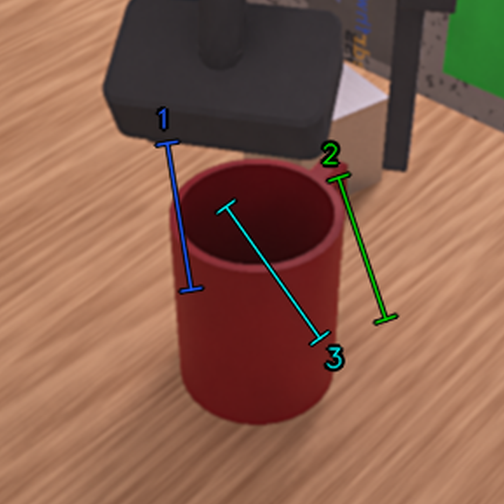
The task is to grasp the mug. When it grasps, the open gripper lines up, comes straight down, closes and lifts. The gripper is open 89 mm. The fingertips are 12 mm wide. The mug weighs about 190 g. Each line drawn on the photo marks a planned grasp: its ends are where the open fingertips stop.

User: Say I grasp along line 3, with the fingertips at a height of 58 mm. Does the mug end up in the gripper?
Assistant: Yes.
